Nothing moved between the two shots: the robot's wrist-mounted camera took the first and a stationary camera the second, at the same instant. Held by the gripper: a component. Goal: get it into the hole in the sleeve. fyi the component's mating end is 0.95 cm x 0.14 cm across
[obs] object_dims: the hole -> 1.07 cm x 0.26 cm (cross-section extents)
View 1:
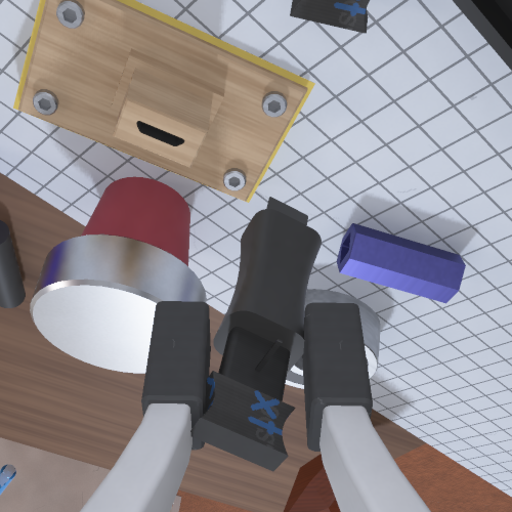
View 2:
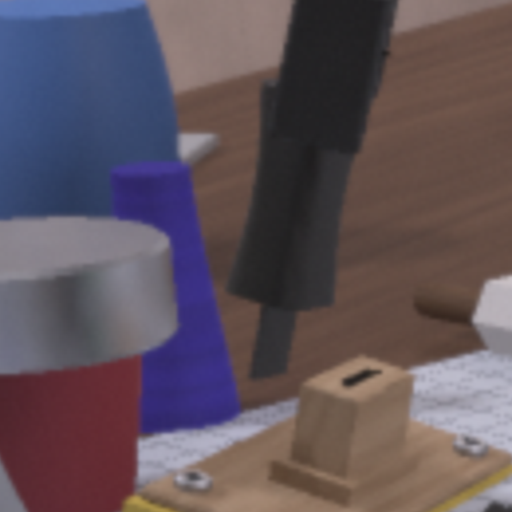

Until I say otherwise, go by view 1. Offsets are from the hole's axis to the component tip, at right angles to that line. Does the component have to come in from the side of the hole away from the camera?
Yes
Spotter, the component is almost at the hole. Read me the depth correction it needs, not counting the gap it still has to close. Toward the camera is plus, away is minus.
+9.2 mm
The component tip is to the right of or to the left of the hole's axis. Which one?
right
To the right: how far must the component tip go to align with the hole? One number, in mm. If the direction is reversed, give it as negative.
-28.5
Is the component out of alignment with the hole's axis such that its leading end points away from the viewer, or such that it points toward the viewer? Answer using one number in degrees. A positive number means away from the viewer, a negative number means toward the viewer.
1
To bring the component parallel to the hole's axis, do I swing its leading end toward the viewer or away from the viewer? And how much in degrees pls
toward, 1°
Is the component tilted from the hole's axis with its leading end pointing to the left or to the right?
right
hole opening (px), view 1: [159, 134]
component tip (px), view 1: [287, 208]
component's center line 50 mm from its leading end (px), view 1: [252, 376]
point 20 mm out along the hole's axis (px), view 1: [147, 190]
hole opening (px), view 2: [359, 377]
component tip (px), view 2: [265, 376]
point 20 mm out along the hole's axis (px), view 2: [378, 255]
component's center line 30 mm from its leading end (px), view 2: [302, 174]
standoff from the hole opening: 8.0 mm
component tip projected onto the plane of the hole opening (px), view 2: [258, 427]
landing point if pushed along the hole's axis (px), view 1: [287, 186]
